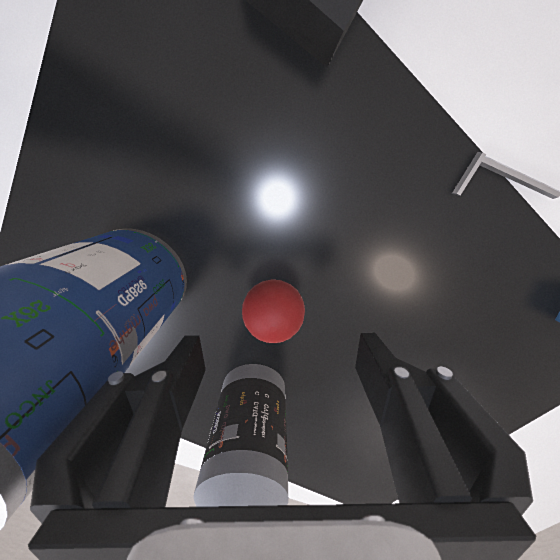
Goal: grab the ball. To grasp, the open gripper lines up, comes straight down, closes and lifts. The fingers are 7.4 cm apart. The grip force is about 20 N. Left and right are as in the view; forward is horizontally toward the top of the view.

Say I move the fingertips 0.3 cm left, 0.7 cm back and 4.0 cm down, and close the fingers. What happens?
It's held firmly, and lifts cleanly.

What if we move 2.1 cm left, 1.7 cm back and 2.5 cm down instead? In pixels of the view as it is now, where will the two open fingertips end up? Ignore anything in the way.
(184, 347) and (307, 345)

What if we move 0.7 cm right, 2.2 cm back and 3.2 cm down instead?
(233, 345) and (348, 343)

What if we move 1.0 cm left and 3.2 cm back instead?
(192, 400) and (331, 398)

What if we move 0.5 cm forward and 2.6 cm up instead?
(180, 392) and (381, 389)

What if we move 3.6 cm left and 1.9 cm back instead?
(136, 384) and (281, 381)

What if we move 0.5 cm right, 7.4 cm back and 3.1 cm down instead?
(236, 404) and (338, 402)

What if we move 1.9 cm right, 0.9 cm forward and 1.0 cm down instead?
(244, 324) and (392, 322)

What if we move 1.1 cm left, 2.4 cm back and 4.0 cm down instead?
(209, 339) and (318, 338)
